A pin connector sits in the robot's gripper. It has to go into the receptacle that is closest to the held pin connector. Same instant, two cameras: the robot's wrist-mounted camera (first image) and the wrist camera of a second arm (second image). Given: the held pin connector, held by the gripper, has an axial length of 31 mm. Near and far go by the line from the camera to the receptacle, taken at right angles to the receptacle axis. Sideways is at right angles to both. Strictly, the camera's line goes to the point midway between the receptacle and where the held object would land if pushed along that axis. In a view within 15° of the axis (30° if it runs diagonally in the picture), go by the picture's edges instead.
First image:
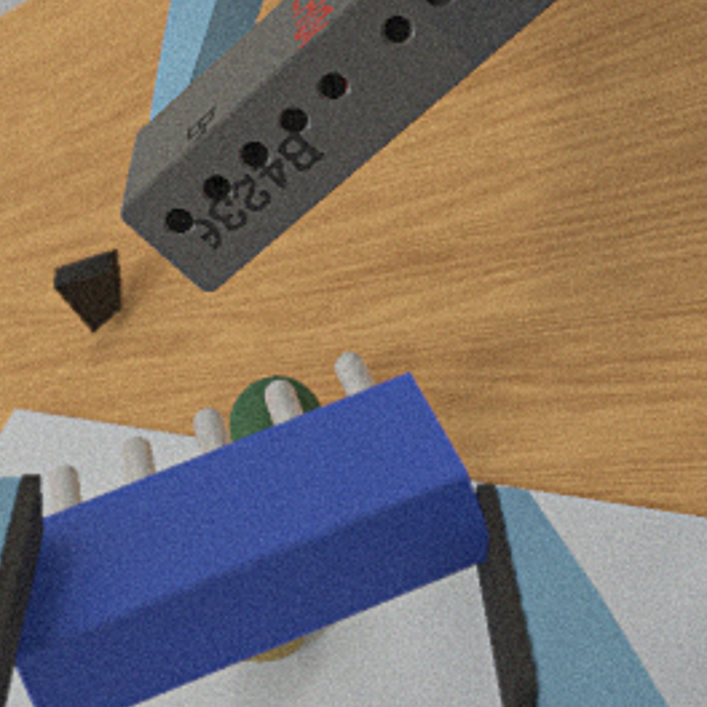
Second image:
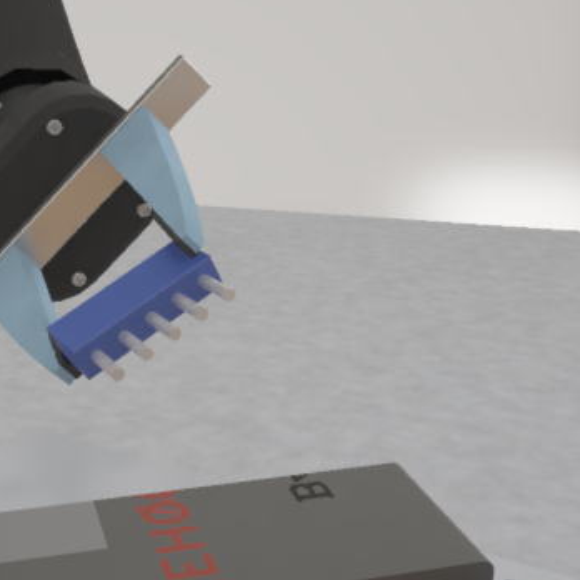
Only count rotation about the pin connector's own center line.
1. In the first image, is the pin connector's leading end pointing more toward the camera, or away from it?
away
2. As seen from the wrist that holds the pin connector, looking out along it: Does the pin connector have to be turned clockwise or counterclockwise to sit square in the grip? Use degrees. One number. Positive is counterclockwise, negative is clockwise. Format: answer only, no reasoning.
-19
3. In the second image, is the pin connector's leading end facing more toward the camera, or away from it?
toward
